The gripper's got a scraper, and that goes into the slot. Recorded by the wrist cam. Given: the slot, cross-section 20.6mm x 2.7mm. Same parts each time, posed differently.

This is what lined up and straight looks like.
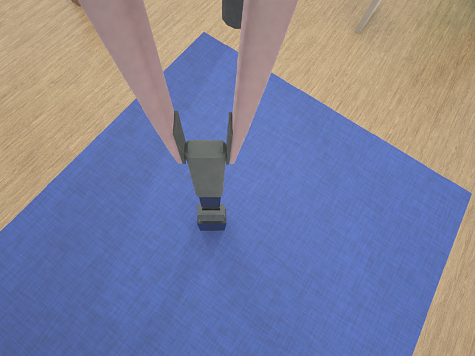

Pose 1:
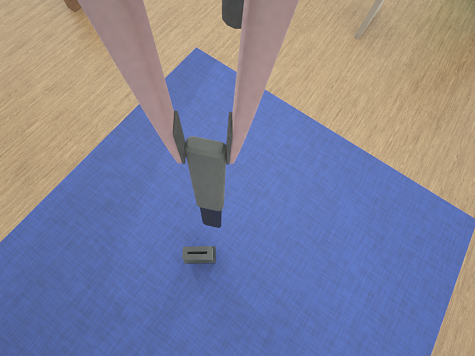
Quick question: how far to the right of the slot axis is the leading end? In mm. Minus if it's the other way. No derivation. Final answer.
14.6
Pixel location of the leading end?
(212, 226)
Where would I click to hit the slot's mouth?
(197, 252)
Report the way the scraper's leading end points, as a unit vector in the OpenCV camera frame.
[-0.06, 0.45, 0.89]
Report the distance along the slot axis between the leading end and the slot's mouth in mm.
Can't tell exactly when looking along the axis: probably 0 to 6 mm. A side view would help.
